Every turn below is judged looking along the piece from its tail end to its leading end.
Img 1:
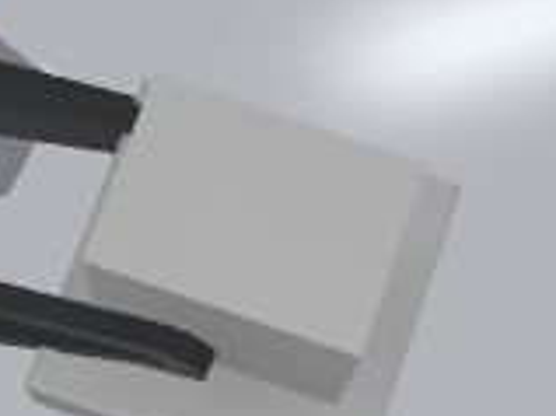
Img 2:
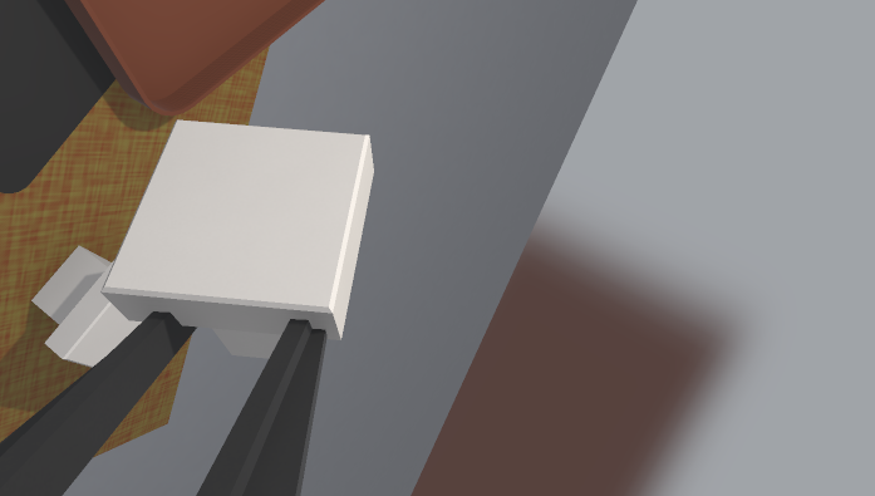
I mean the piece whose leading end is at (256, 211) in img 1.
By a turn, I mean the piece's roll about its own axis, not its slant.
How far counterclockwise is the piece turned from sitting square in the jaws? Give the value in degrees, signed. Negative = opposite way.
-5
